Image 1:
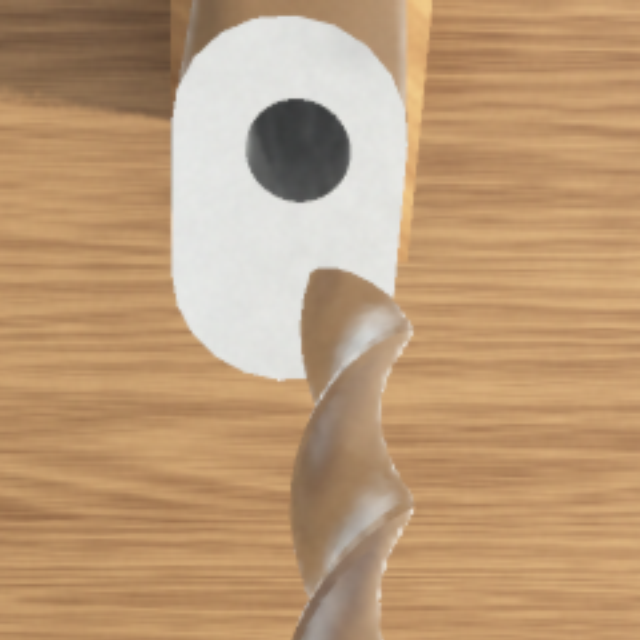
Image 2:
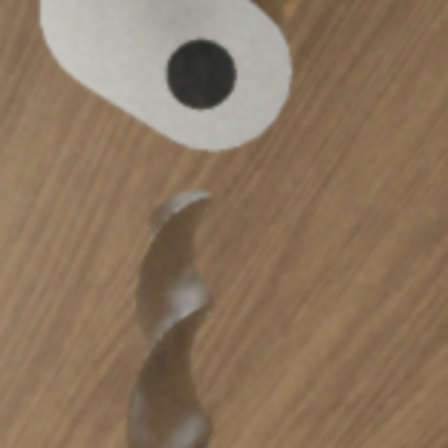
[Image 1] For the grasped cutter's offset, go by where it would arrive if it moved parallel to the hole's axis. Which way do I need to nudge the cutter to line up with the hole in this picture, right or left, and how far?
Left, 6.3 mm

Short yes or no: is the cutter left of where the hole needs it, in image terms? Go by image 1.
No
